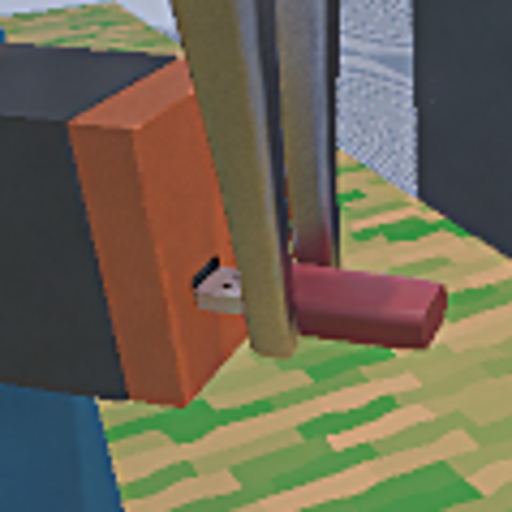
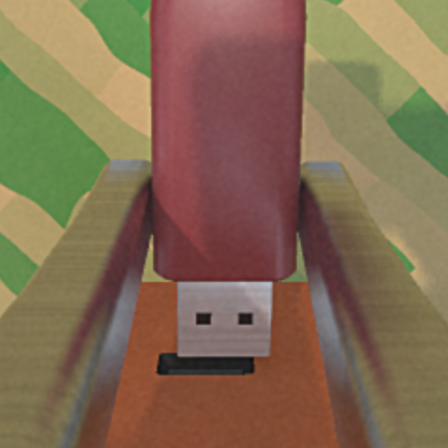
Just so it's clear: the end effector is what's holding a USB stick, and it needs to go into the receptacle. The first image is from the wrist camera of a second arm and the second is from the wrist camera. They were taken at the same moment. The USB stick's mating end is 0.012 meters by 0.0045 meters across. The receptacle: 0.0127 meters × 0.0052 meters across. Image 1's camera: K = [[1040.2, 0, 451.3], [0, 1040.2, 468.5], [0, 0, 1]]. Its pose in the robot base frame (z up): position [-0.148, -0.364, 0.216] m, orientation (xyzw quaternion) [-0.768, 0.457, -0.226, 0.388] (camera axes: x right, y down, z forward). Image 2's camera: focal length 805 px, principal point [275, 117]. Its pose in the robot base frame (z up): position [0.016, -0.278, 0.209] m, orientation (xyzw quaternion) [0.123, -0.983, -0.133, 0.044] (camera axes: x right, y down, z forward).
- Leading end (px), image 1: [208, 287]
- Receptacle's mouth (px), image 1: [206, 276]
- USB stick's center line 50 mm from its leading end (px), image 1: [432, 316]
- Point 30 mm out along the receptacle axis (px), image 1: [336, 293]
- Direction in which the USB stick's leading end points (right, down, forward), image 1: [-0.96, -0.16, 0.22]
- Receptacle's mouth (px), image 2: [206, 363]
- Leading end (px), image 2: [224, 348]
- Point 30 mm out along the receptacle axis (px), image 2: [207, 146]
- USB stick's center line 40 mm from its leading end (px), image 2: [228, 51]
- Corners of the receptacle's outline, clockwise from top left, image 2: [159, 352], [253, 352], [254, 374], [155, 375]
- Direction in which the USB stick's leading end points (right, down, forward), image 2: [-0.03, 0.96, 0.27]
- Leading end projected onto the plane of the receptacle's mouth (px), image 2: [224, 358]
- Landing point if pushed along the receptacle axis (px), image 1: [202, 286]
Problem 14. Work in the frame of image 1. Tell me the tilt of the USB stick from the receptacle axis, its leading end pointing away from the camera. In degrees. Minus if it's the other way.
0
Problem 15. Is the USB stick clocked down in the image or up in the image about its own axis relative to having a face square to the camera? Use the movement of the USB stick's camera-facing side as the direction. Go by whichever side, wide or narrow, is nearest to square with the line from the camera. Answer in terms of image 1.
Down
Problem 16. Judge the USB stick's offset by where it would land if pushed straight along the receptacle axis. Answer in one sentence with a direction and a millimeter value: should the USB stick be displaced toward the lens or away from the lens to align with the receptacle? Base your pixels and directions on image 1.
It should be displaced 1.5 mm away from the lens.
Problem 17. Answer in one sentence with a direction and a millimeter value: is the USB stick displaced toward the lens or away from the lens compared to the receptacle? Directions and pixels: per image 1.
It is displaced 1.5 mm toward the lens.
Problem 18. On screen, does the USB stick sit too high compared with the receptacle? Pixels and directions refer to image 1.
No
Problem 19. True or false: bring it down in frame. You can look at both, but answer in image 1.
False
